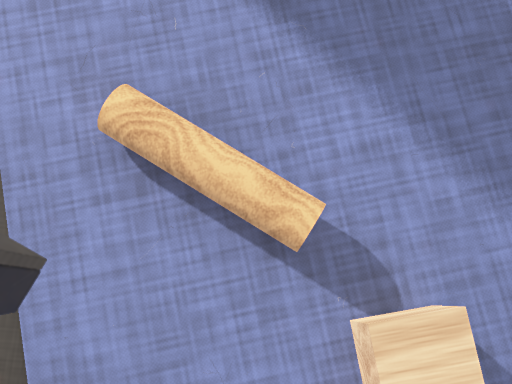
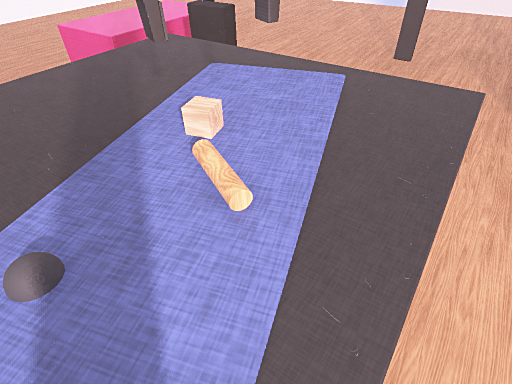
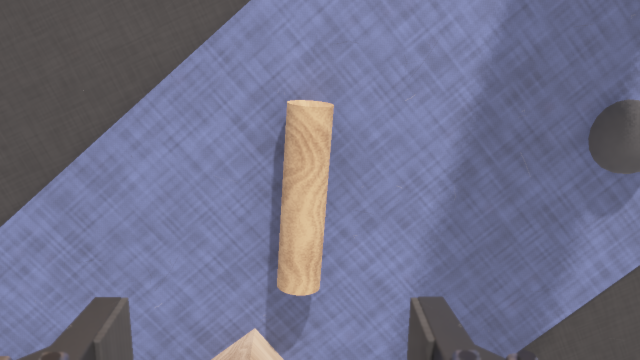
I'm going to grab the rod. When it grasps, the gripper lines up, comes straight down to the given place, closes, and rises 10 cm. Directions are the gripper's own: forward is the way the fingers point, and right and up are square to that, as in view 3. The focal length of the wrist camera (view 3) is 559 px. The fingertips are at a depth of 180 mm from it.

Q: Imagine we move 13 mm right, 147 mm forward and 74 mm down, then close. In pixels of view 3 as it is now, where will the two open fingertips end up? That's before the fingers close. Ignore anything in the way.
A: (233, 310) and (379, 310)

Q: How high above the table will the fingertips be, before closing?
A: 9 mm

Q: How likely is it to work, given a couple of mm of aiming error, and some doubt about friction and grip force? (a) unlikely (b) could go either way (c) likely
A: a

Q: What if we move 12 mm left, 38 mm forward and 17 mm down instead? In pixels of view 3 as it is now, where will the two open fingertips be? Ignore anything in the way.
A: (132, 318) and (359, 317)

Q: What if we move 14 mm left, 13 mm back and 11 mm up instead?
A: (68, 317) and (372, 316)

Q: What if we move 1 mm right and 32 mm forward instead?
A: (158, 284) and (394, 284)
